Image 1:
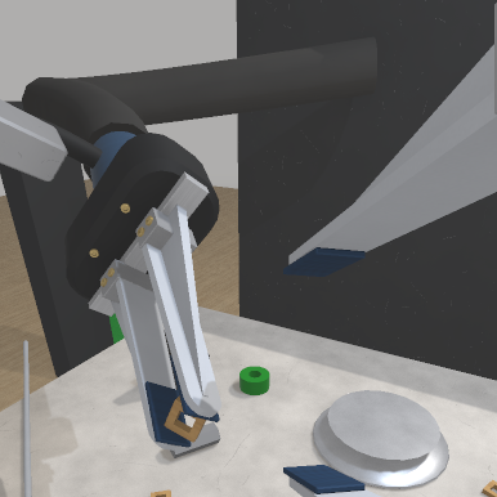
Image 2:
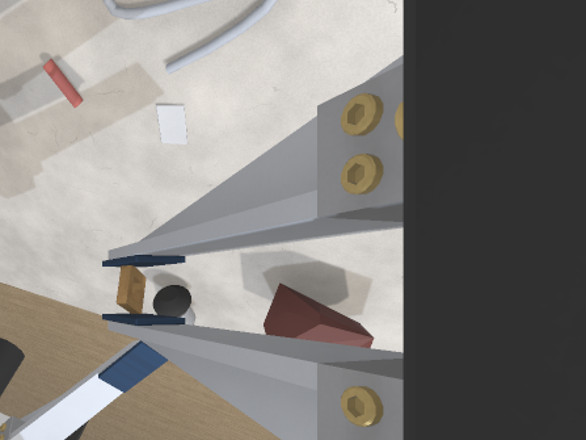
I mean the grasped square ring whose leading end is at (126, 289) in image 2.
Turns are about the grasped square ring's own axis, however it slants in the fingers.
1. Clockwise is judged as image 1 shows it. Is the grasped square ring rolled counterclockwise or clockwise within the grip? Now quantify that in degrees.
counterclockwise, 18 deg

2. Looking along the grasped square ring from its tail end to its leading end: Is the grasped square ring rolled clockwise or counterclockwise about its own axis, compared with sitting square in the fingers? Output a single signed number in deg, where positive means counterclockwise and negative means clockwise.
-18

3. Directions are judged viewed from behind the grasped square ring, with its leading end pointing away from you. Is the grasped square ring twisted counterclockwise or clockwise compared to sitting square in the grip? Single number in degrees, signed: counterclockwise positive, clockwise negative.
-18

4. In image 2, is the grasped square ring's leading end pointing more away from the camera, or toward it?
away

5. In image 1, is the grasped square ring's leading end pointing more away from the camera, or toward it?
toward

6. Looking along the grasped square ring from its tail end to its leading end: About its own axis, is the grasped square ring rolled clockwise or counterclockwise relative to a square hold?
clockwise
